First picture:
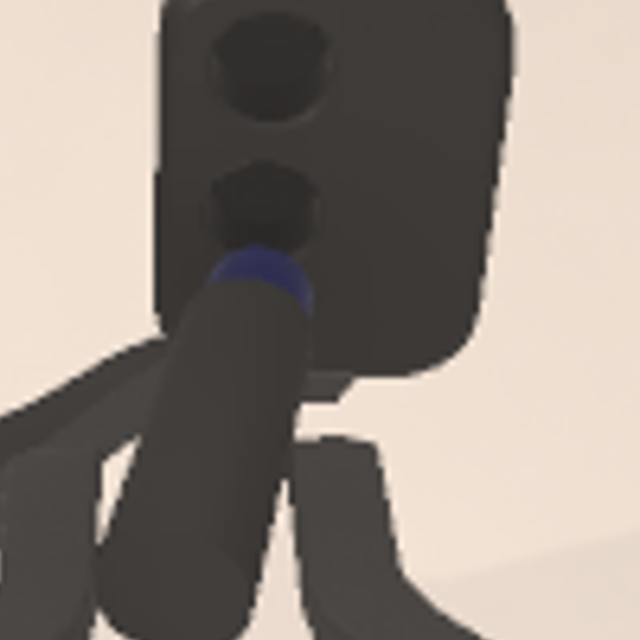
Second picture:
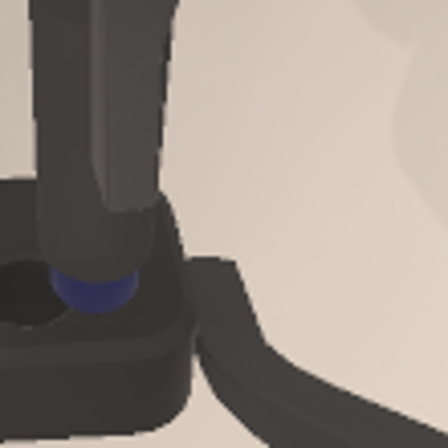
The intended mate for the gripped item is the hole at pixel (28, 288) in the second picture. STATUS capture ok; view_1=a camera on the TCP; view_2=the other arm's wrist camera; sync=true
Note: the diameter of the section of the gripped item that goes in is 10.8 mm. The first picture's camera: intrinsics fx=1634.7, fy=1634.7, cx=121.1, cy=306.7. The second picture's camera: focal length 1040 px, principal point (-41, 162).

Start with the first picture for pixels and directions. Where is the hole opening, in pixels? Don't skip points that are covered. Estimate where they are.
(263, 216)
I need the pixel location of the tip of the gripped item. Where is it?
(260, 290)
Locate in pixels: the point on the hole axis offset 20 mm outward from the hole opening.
(264, 327)
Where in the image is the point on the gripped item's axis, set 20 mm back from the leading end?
(227, 402)
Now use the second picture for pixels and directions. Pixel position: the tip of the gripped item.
(94, 278)
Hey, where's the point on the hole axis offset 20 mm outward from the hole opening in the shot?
(21, 163)
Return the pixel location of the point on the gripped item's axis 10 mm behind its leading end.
(95, 228)
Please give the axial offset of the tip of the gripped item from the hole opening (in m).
0.0010 m
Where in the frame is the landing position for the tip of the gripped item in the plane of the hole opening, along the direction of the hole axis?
(94, 283)
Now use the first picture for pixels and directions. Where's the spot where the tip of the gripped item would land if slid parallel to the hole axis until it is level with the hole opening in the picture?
(260, 285)
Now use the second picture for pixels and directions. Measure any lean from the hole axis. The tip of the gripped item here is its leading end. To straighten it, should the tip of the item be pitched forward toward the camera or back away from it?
The tip should be pitched forward toward the camera.
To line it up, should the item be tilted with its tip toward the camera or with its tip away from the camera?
Tilt it 9° with its tip toward the camera.
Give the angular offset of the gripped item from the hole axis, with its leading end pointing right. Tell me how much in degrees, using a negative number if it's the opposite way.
0
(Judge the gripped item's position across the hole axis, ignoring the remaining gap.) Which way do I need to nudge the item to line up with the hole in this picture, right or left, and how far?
Left, 8.1 mm
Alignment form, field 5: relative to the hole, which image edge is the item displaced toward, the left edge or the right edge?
Right edge
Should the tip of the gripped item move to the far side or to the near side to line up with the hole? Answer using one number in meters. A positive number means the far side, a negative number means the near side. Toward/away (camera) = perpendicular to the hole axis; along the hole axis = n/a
-0.0007
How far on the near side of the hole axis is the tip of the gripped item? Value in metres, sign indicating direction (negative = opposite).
-0.0007
